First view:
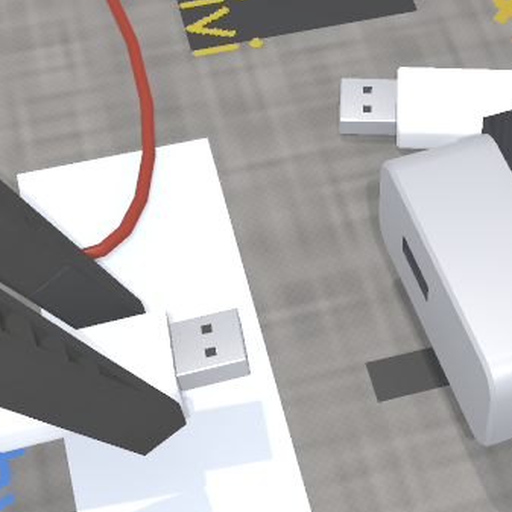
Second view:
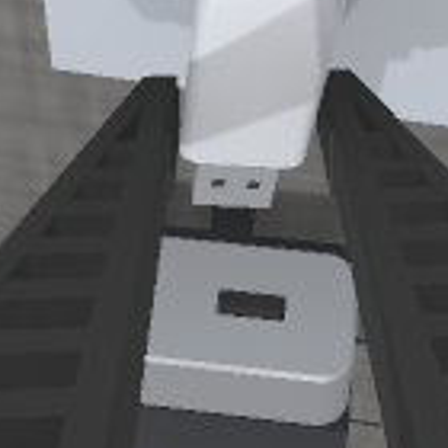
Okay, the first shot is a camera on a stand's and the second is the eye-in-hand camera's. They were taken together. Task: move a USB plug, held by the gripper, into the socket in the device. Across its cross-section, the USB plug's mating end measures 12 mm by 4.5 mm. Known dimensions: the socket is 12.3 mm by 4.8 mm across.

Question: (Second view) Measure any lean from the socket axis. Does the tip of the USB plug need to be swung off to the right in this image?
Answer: Yes.
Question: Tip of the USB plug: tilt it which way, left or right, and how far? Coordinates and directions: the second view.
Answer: 9° to the right
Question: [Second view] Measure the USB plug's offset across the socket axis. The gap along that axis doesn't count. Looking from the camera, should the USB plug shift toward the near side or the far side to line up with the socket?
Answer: Near side
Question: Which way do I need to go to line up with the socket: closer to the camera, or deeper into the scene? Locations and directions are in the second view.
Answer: Closer to the camera.
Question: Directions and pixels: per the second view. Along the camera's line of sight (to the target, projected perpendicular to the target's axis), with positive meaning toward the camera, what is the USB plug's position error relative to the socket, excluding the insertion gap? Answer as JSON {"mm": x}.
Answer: {"mm": -2}
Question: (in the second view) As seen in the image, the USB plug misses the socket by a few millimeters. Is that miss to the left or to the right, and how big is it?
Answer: To the left, 3 mm
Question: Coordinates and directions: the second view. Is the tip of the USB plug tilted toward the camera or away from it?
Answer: toward
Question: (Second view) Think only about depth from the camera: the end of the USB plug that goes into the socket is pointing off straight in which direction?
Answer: Toward the camera
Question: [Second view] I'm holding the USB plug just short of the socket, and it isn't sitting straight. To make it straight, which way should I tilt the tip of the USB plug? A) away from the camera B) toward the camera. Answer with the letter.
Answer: A
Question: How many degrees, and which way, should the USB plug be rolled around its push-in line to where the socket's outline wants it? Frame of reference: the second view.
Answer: 9° clockwise.
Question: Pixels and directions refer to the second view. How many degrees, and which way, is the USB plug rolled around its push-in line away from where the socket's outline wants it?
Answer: 9° counterclockwise.
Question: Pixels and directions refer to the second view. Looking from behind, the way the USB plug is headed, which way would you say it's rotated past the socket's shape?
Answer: Counterclockwise.
